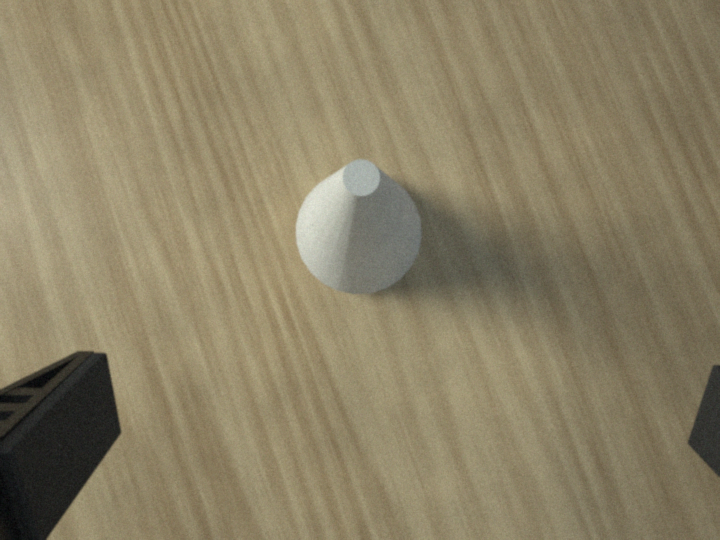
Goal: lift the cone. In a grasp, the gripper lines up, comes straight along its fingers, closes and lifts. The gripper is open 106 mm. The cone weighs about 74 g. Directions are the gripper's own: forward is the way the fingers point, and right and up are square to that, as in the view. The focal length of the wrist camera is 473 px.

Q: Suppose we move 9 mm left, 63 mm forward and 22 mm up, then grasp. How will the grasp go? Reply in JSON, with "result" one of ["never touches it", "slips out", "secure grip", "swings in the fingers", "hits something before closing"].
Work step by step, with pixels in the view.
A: Open fingertips: (179, 198) and (543, 206)
Their height above the table: 70 mm
Way in: clear.
The fingers overlap it by 15 mm from their tips.
Width at the pads: 16 mm
Once gripped, the pads press on it about 15° from head-on.
Weight: about 74 g
Center of mass: (359, 220)
The pads can hold that.
Answer: {"result": "secure grip"}
